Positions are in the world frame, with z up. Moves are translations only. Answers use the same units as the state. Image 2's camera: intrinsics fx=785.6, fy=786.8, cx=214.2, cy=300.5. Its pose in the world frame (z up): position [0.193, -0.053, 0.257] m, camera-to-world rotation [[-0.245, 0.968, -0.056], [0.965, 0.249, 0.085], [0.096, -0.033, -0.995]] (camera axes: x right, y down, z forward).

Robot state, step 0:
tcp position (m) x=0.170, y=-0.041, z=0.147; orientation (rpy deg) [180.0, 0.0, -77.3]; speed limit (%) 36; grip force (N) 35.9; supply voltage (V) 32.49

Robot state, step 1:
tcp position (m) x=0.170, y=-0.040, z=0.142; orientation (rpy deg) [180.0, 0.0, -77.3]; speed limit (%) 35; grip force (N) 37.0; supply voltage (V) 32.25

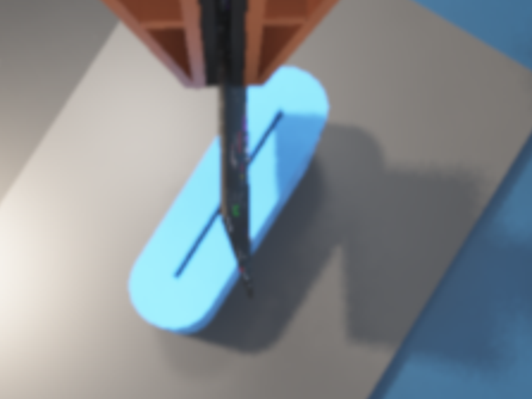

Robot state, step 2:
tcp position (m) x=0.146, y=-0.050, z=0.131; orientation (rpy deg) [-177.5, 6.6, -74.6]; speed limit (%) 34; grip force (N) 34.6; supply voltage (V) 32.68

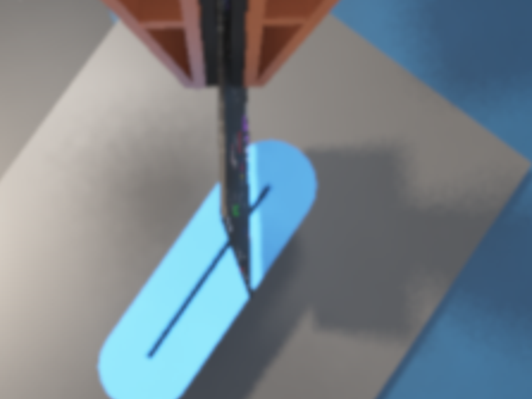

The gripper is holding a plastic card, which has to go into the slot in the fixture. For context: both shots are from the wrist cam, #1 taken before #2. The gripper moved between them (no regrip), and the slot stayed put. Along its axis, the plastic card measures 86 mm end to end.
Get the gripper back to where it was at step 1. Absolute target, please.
x=0.170, y=-0.040, z=0.142

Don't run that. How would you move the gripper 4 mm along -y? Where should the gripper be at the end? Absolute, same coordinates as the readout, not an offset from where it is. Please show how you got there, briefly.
Now at x=0.146, y=-0.050, z=0.131
Move by x=0.000, y=-0.004, z=0.000
x: 0.146 + 0.000 = 0.146
y: -0.050 - 0.004 = -0.054
z: 0.131 + 0.000 = 0.131
Answer: x=0.146, y=-0.054, z=0.131
